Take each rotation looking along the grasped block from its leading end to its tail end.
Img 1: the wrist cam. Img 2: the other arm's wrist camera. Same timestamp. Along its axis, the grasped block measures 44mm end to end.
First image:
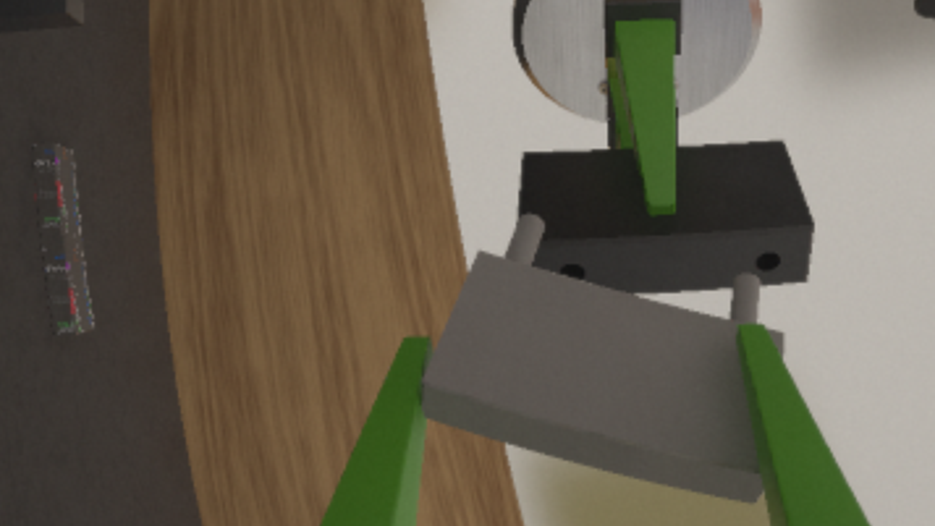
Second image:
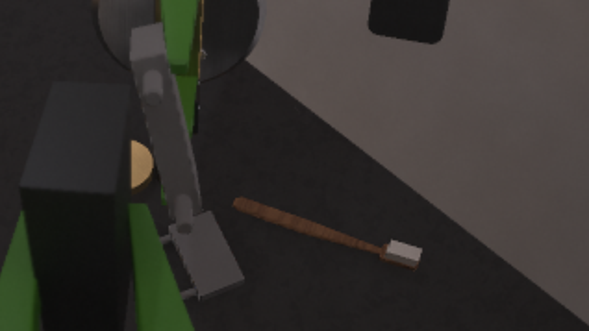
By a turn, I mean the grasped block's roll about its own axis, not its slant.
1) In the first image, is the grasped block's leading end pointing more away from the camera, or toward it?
Away
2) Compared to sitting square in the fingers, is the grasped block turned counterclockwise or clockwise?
Counterclockwise
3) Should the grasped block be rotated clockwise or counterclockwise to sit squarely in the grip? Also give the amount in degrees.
13° clockwise
